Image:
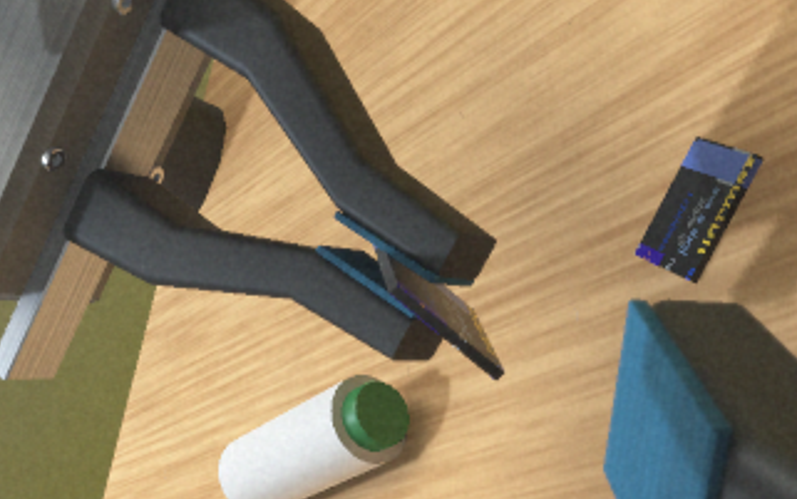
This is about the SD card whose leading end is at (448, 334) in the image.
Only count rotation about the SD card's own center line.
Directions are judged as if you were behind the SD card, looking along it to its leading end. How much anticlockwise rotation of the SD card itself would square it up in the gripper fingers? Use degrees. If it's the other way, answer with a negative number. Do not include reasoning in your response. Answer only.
-14

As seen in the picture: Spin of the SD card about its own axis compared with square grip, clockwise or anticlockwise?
Clockwise

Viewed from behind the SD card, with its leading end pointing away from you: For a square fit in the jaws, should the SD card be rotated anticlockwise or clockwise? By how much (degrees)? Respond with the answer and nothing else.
Clockwise, 14°
